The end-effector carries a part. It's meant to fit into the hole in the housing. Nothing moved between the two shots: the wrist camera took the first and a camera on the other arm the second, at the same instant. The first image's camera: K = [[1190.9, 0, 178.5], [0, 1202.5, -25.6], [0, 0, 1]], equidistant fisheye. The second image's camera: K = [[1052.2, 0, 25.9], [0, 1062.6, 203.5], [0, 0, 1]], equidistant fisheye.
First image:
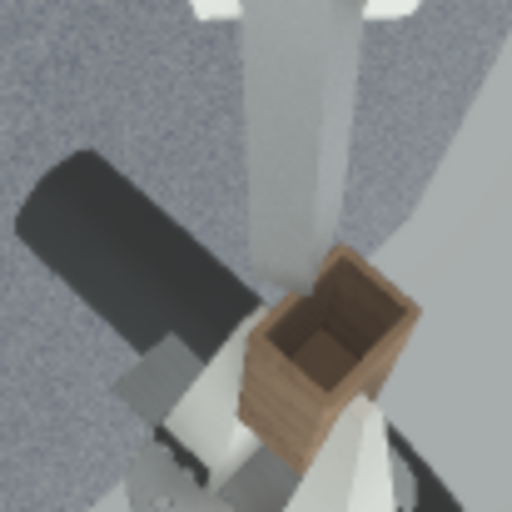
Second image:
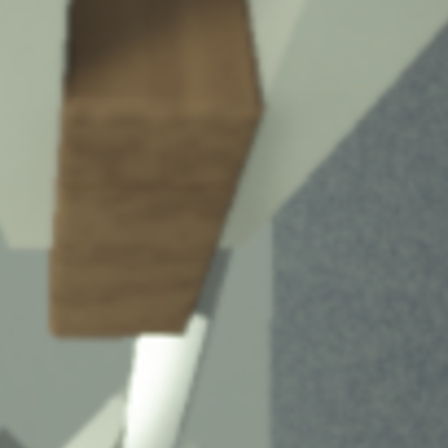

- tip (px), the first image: (296, 247)
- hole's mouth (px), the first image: (335, 323)
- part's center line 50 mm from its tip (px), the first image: (304, 82)
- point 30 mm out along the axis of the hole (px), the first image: (360, 251)
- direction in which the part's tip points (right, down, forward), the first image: [0.07, 0.58, 0.81]
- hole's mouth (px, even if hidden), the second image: (115, 258)
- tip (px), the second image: (191, 266)
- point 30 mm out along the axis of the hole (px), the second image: (100, 343)
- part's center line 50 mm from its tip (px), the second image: (164, 395)
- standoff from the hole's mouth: 7.6 mm
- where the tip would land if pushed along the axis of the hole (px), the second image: (199, 241)
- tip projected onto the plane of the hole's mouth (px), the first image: (292, 265)

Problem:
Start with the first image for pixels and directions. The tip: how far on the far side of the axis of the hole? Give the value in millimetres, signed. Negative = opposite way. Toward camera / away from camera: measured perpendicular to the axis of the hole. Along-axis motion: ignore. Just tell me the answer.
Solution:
7.6

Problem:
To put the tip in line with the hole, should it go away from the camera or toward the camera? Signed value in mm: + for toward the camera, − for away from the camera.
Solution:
7.6

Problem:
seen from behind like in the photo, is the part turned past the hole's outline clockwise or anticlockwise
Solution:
anticlockwise

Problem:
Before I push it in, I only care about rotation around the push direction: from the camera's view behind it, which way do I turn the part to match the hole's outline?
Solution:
Clockwise

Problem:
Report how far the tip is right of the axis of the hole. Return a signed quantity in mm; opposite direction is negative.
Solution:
-8.9

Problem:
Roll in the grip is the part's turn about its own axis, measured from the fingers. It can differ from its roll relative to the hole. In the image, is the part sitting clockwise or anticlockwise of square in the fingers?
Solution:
clockwise

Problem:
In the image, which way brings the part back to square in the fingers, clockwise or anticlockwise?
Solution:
anticlockwise

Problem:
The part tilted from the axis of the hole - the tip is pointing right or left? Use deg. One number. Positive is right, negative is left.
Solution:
3

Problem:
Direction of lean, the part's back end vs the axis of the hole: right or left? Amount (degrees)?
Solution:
left, 3°
